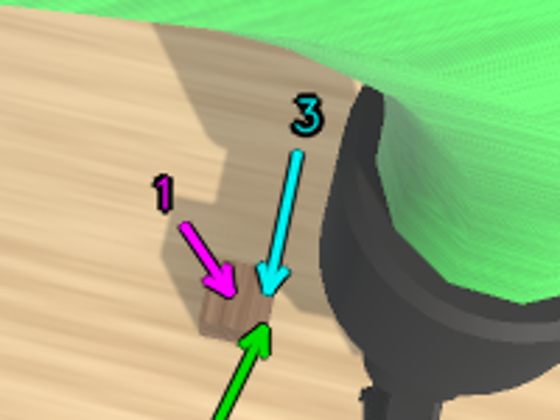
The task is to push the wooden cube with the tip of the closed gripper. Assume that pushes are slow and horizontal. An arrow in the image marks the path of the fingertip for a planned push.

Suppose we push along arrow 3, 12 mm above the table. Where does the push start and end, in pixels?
From [297, 153] to [268, 290]

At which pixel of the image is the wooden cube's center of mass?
[238, 303]

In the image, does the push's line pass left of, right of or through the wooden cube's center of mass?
Right of it

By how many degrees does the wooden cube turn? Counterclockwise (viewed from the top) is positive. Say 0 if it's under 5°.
-18
